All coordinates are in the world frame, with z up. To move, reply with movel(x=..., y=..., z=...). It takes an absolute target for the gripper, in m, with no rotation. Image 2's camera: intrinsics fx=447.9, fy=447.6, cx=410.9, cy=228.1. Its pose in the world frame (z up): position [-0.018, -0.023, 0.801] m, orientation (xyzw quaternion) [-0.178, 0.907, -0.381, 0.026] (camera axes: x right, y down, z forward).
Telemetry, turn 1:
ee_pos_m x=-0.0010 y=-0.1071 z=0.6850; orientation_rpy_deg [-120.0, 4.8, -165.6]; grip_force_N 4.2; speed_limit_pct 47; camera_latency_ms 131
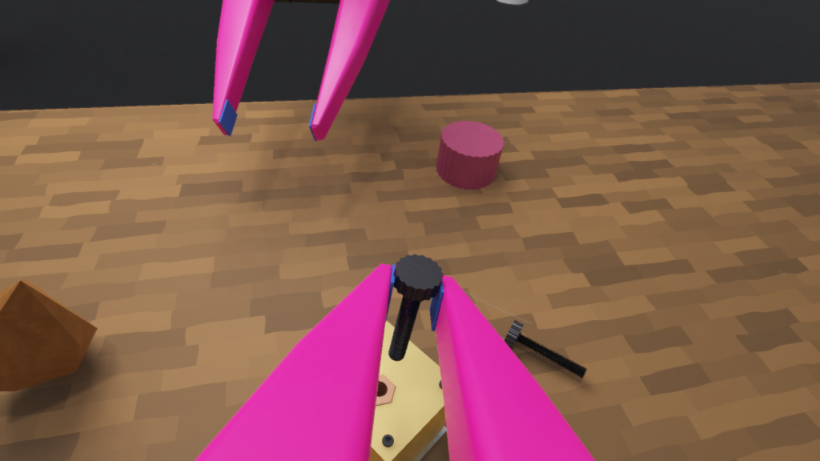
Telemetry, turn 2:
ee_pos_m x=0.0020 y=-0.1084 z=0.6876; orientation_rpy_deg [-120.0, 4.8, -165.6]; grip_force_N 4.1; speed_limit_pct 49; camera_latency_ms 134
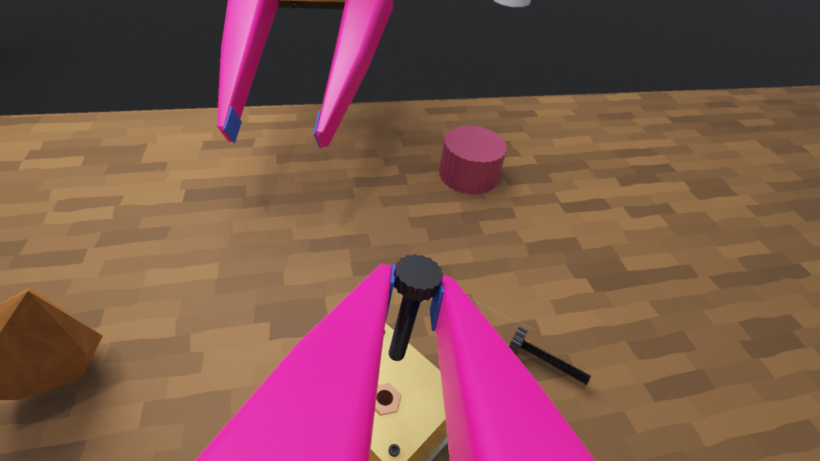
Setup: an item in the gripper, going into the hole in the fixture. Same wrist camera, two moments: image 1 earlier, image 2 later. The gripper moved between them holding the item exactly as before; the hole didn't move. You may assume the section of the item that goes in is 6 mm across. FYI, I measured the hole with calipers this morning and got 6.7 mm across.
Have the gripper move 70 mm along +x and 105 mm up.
movel(x=0.0720, y=-0.1084, z=0.7926)
